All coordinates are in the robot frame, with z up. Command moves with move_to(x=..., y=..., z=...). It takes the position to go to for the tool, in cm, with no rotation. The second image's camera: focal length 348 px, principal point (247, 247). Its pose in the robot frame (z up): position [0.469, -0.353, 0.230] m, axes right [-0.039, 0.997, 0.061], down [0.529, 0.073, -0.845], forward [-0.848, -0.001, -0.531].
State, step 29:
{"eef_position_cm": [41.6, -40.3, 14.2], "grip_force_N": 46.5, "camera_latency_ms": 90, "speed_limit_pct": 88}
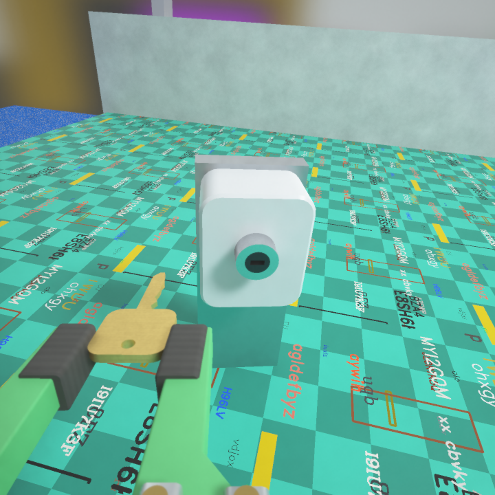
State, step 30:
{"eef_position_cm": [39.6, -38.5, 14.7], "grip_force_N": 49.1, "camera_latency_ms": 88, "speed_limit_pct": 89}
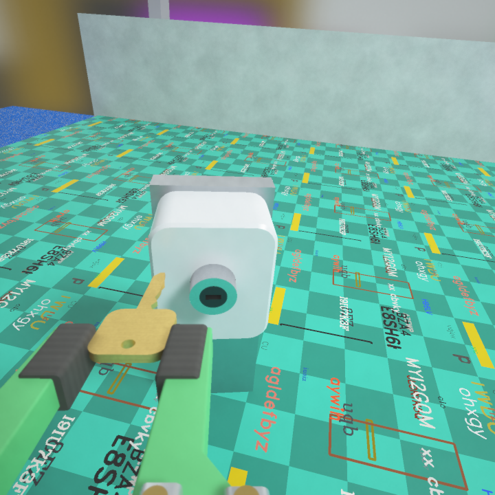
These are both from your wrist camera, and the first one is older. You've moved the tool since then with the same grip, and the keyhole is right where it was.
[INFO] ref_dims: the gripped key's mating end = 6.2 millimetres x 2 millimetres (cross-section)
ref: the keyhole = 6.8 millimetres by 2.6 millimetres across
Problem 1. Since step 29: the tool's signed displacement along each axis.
[-2.0, 1.8, 0.5]
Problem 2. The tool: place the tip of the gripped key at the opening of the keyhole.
move_to(x=39.3, y=-36.5, z=13.4)
